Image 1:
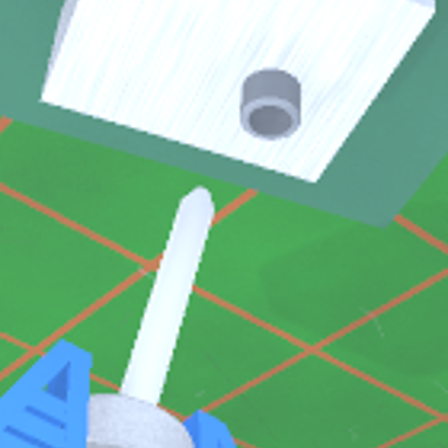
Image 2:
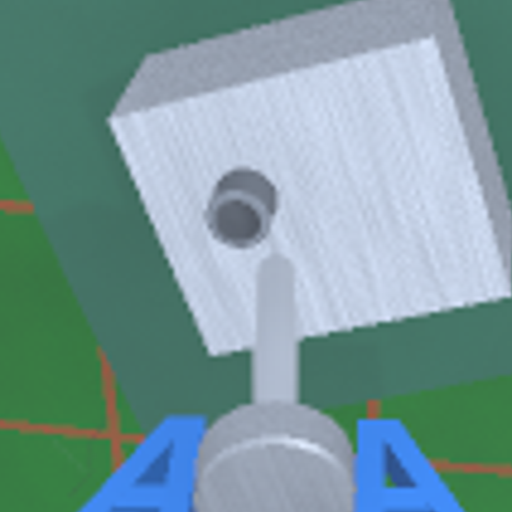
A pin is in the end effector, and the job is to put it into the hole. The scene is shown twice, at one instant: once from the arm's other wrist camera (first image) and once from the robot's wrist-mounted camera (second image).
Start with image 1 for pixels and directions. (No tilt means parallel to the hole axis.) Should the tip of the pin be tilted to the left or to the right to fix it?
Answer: The tip should be tilted to the left.
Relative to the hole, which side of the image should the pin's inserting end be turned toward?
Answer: Left
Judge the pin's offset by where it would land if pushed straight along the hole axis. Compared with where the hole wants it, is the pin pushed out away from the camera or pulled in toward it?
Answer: Pulled in
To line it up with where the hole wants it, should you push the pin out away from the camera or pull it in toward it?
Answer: Push out
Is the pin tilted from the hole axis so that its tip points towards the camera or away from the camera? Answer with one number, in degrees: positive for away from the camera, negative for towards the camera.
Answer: 3.5
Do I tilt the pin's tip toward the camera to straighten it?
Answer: Yes.
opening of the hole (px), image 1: x=270, y=121
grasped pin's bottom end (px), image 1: x=201, y=192
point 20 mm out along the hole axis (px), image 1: x=266, y=227
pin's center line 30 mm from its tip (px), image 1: x=147, y=367
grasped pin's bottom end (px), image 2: x=276, y=260
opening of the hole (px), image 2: x=237, y=221
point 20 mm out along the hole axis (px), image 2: x=207, y=305
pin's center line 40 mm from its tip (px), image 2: x=275, y=467
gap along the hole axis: 15.8 mm
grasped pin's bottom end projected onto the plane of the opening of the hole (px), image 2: x=295, y=196
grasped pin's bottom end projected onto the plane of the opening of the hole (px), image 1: x=209, y=110
